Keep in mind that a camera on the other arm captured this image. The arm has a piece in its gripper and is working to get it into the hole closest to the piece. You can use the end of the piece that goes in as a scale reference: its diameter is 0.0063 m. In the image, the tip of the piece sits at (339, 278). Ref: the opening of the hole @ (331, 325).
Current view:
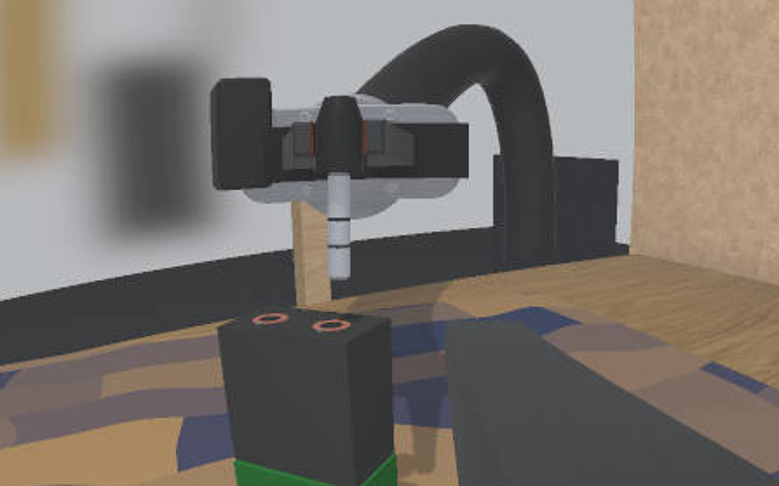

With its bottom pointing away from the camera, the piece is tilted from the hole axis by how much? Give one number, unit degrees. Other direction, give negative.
-1
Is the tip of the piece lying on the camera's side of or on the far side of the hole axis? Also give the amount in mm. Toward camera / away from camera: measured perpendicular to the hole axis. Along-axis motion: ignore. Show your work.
Bottom at (339, 278), hole at (331, 325)
Gap along the axis ≈ 13.4 mm
Pushed straight in, it lands at (341, 323)
Its miss has a component of 1.0 px away from the camera
Scale that way ≈ 0.95 px/mm
Offset = 1.0 / 0.95 = 1.1 mm
So: Far side, 1.1 mm
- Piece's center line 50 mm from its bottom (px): (339, 101)
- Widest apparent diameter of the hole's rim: 23 px
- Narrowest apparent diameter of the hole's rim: 6 px
